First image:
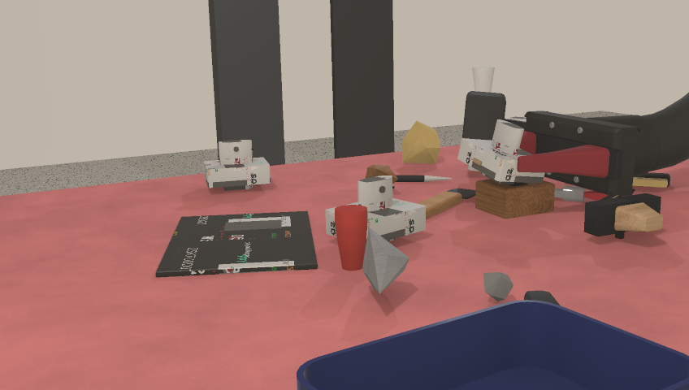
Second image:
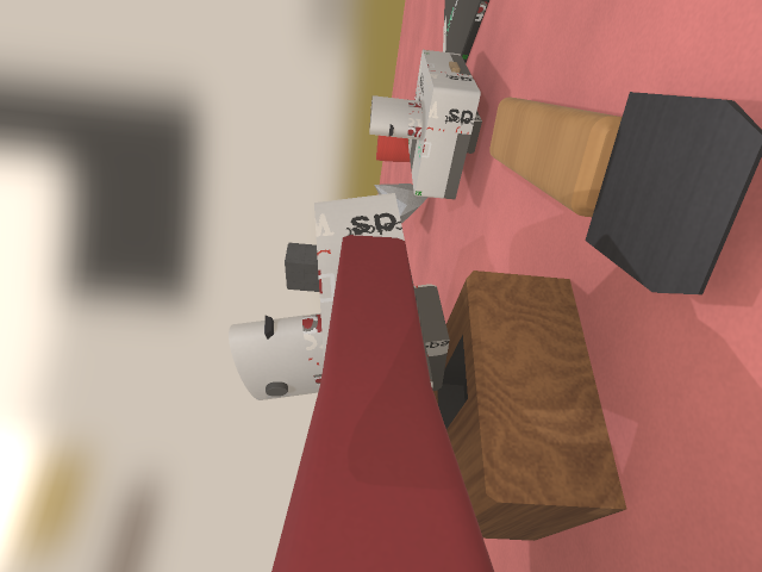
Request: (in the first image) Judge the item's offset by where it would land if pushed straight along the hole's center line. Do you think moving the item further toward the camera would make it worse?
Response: Yes
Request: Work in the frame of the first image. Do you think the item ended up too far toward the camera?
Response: Yes
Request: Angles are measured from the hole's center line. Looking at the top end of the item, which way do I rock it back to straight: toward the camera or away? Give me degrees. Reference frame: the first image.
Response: Away from the camera, 2°
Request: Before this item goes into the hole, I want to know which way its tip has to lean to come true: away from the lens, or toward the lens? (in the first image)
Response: Toward the lens
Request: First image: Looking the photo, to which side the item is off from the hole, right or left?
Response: Left
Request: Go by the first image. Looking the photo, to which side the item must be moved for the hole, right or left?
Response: Right
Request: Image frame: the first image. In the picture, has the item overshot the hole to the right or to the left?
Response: It has overshot to the left.
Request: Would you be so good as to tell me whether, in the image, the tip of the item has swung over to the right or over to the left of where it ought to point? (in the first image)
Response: It has swung 12° over to the left.
